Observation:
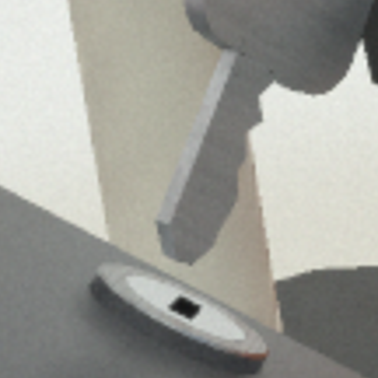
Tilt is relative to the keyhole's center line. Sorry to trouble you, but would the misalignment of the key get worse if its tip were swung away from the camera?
No
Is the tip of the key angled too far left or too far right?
Too far right
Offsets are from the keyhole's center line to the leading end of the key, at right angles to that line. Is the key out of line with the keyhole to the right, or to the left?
left
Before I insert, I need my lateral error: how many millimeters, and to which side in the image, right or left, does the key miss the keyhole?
3.3 mm, left
